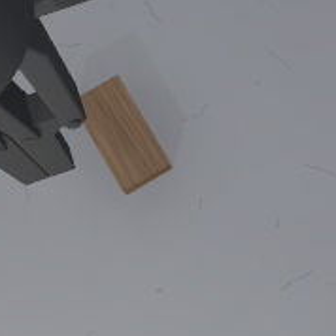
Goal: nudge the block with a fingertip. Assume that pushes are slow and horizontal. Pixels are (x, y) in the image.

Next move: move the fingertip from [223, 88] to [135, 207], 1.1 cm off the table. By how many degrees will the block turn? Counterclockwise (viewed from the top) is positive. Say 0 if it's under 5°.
-47
